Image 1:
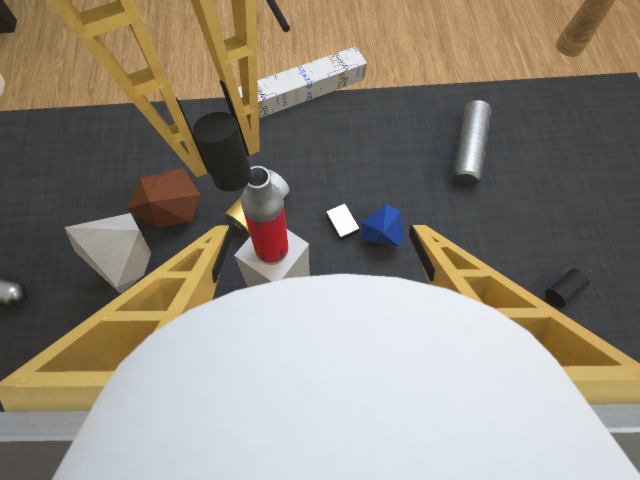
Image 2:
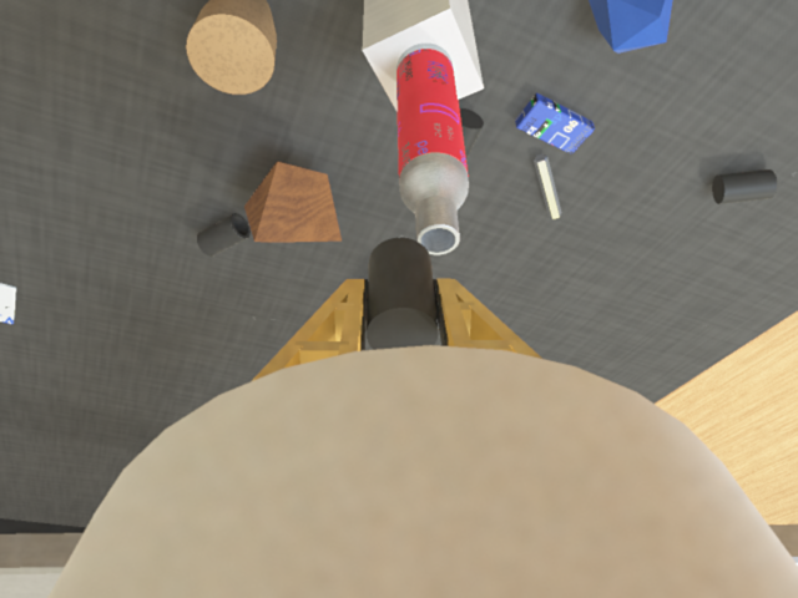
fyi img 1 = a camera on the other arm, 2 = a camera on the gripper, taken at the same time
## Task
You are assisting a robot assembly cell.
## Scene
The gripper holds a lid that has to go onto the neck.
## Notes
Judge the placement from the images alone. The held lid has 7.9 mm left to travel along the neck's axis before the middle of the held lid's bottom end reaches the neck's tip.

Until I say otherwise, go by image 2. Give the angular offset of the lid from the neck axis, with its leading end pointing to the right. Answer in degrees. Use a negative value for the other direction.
-1
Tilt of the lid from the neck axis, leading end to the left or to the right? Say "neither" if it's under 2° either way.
neither
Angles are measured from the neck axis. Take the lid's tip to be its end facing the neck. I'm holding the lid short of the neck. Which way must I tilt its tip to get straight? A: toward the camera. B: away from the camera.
A
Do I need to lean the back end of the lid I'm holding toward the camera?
No.
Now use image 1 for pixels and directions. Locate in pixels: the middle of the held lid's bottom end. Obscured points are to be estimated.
(232, 177)
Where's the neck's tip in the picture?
(257, 176)
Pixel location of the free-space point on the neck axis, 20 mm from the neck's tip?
(251, 150)
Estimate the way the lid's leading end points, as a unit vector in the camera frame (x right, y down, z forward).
[0.07, 0.55, 0.83]
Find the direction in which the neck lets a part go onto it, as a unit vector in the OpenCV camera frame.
[-0.02, 0.40, 0.92]
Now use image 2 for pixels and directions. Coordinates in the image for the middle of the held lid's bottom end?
(400, 262)
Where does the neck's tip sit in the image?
(438, 240)
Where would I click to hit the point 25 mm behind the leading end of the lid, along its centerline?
(402, 325)
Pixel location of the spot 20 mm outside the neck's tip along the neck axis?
(442, 297)
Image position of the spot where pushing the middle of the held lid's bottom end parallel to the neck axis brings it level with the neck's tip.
(399, 241)
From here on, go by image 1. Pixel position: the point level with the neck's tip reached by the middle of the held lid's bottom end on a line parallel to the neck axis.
(235, 186)
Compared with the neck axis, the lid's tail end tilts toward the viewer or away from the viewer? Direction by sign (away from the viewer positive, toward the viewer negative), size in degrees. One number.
+11
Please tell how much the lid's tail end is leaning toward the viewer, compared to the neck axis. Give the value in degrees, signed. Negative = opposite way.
-11
